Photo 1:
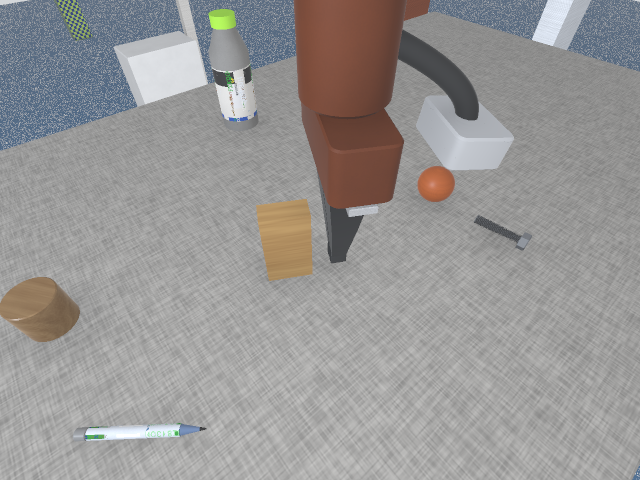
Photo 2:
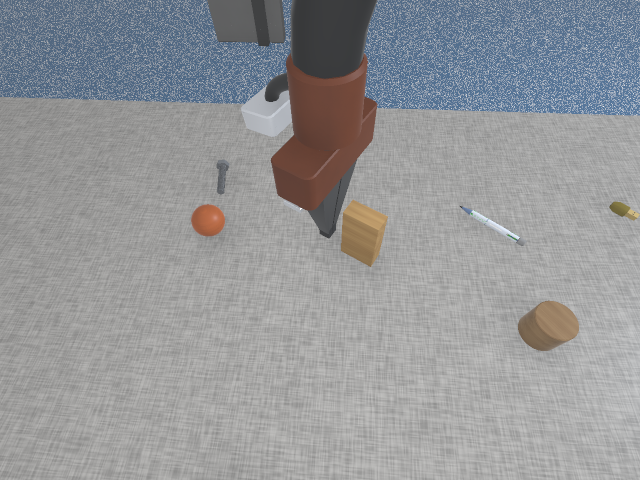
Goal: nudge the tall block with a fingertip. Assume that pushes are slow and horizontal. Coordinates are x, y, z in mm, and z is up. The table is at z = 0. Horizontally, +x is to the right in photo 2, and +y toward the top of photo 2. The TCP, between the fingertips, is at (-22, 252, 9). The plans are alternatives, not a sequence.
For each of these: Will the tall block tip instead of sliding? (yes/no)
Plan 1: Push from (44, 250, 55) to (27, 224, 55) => yes
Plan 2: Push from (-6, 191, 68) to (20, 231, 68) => yes
